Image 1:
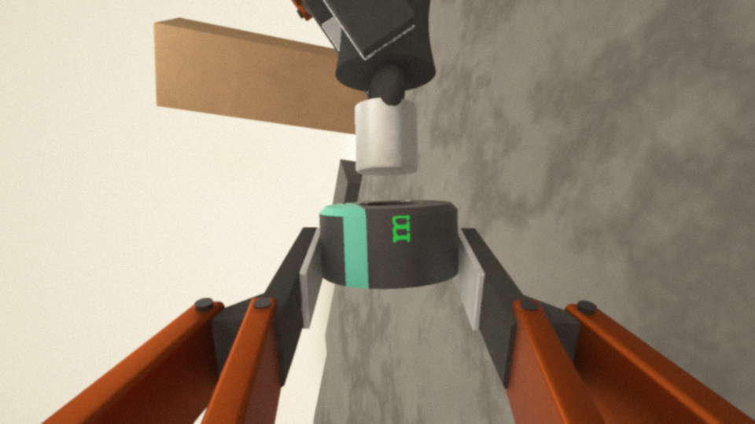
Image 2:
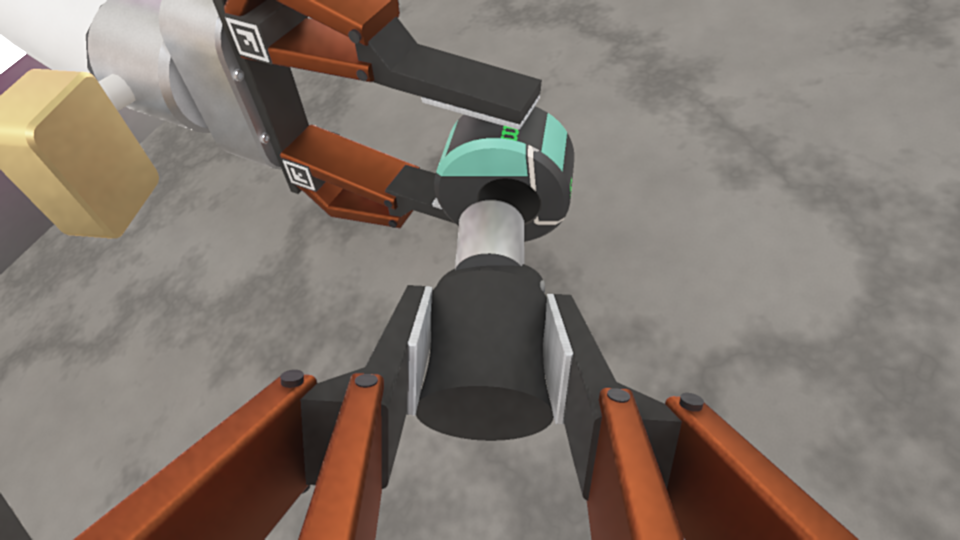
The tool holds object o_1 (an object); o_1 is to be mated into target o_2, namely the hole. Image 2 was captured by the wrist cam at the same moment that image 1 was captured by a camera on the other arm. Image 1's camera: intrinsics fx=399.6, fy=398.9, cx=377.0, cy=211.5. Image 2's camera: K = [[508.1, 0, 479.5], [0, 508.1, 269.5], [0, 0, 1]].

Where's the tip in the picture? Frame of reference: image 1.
(386, 171)
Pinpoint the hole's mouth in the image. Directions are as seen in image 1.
(390, 203)
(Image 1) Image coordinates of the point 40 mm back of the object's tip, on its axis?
(385, 71)
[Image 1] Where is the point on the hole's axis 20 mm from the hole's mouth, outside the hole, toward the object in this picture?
(389, 153)
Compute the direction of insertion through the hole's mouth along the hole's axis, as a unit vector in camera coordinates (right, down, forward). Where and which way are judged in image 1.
[0.03, 1.00, 0.08]
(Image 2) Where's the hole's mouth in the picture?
(508, 203)
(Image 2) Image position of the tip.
(491, 222)
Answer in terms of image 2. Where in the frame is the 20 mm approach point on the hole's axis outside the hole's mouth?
(501, 240)
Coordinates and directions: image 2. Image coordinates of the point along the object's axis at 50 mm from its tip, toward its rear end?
(487, 337)
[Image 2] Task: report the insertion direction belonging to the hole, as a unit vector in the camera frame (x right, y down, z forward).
[0.18, -0.76, 0.62]
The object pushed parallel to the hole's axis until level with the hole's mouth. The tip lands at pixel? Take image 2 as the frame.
(496, 199)
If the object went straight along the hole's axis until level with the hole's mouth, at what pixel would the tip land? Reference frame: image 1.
(387, 204)
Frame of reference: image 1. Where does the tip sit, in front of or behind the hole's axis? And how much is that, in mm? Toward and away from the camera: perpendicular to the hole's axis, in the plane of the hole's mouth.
in front, 4.9 mm
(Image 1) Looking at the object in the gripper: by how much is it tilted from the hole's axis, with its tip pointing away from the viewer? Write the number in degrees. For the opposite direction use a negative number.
-7.8
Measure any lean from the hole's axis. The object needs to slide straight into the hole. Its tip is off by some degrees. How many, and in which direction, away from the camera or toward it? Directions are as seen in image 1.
7.8 degrees, toward the camera.
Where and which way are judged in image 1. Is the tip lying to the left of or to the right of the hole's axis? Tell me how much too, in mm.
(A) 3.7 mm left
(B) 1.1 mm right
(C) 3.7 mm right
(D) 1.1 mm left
D
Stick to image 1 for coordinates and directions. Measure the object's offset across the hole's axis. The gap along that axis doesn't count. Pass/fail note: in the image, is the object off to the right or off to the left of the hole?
Off to the left
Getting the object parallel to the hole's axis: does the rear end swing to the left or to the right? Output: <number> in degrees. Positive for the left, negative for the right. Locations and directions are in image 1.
0.9
